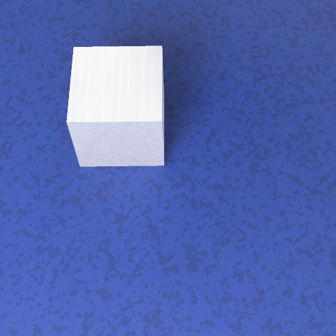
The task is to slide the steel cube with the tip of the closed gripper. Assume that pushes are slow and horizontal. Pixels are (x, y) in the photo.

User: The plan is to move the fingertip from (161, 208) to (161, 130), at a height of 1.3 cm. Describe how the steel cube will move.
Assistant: It slides, and turns counterclockwise by about 30° (seen from above).

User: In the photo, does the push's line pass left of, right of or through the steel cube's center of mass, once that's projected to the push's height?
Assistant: Right of it

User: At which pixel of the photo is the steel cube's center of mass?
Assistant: (120, 107)
